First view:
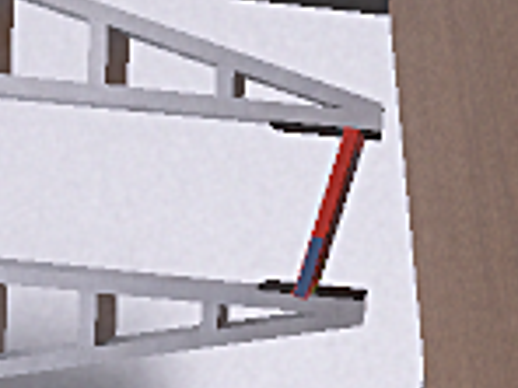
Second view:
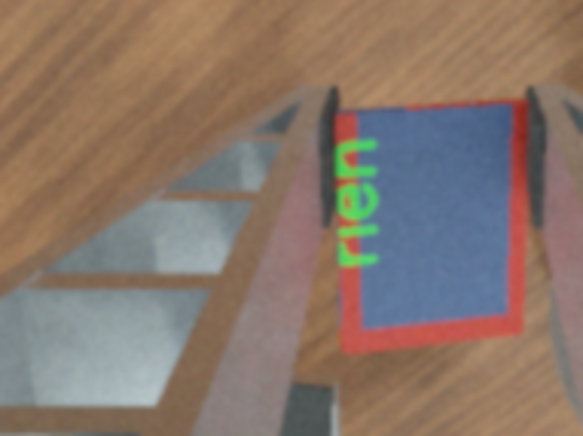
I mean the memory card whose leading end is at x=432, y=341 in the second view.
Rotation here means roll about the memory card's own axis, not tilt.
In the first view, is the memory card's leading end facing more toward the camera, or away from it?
toward
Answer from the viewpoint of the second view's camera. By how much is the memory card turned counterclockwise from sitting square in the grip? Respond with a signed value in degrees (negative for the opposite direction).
13
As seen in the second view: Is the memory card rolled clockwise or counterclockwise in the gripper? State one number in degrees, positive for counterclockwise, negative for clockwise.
13
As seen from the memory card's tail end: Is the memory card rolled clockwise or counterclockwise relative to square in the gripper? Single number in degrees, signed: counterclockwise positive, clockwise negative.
13
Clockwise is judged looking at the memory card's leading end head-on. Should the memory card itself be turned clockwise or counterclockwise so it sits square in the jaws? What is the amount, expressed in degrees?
counterclockwise, 13°
